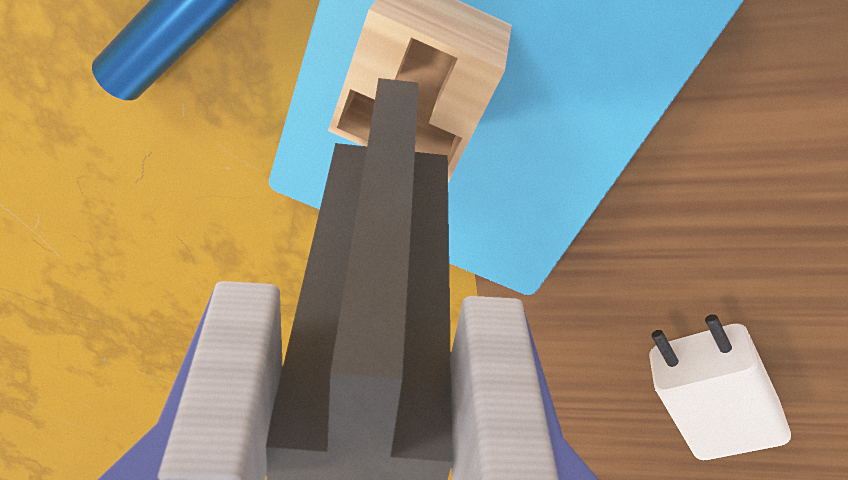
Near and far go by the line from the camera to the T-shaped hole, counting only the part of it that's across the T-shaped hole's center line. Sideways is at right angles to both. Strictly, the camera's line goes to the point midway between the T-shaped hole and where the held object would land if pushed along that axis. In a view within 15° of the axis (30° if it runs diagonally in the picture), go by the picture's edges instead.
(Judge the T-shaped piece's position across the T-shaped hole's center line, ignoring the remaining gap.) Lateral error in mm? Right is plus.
-1 mm
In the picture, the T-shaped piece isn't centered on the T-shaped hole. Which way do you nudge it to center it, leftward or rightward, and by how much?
Rightward, 1 mm
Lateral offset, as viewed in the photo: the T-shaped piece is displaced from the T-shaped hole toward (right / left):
Left
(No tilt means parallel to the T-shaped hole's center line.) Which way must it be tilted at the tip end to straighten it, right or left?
right
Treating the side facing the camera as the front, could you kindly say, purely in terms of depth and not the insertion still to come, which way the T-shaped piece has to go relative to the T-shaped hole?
Toward the front
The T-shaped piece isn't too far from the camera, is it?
Yes, it is.
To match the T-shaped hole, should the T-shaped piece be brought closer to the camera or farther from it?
Closer
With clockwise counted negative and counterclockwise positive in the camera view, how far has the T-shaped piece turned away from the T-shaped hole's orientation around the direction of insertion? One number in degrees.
+14.7°
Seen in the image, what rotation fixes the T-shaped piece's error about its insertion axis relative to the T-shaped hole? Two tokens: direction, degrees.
clockwise 14.7
